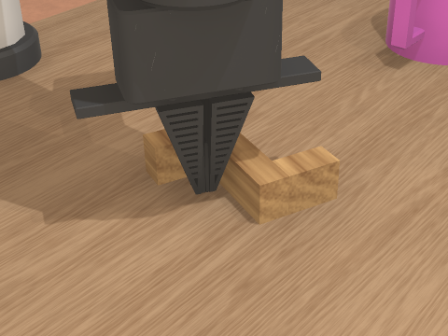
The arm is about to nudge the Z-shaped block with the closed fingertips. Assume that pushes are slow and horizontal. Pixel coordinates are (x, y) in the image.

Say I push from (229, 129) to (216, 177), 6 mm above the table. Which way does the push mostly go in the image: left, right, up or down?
down

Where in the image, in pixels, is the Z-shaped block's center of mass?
(238, 166)

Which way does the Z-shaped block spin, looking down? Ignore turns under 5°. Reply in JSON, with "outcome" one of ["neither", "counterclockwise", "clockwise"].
{"outcome": "counterclockwise"}
